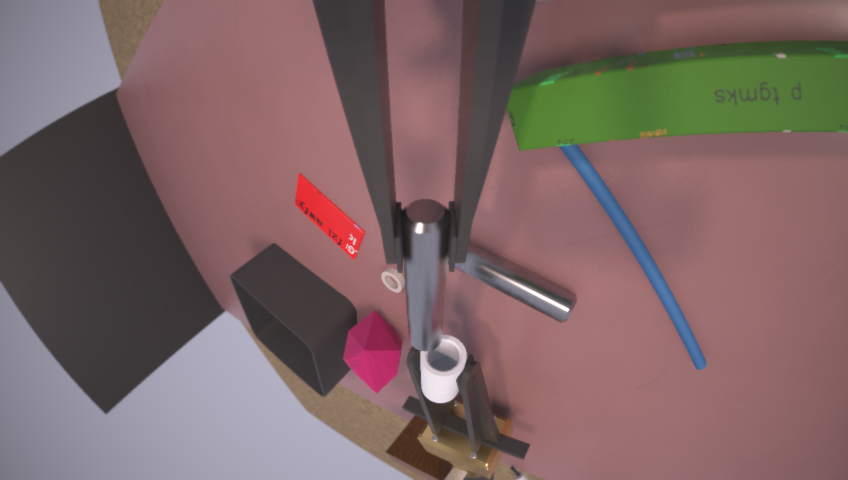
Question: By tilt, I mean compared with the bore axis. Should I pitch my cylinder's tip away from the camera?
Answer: Yes.
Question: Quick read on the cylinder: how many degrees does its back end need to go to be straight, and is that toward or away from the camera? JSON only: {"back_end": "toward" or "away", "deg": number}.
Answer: {"back_end": "toward", "deg": 2}
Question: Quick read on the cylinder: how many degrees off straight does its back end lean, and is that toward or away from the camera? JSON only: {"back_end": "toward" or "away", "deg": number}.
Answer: {"back_end": "away", "deg": 2}
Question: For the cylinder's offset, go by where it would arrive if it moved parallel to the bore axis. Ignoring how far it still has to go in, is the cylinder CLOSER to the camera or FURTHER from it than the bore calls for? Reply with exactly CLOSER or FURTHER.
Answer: FURTHER
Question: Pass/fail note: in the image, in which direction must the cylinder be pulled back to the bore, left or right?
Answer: Right
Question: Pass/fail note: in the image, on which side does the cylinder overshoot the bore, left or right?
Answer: Left
